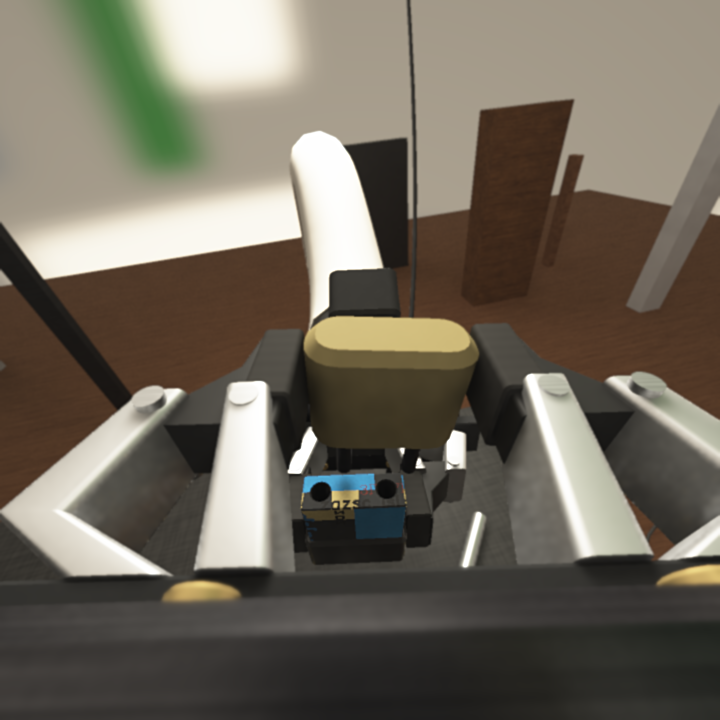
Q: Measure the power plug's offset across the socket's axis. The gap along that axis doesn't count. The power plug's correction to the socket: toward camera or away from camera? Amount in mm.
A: Toward camera, 5.5 mm.

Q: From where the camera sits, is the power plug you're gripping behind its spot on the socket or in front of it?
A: Behind

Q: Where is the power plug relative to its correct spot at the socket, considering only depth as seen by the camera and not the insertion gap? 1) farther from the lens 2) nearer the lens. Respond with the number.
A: 1

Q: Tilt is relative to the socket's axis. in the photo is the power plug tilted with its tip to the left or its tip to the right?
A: left

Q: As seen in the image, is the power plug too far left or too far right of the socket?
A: Too far right
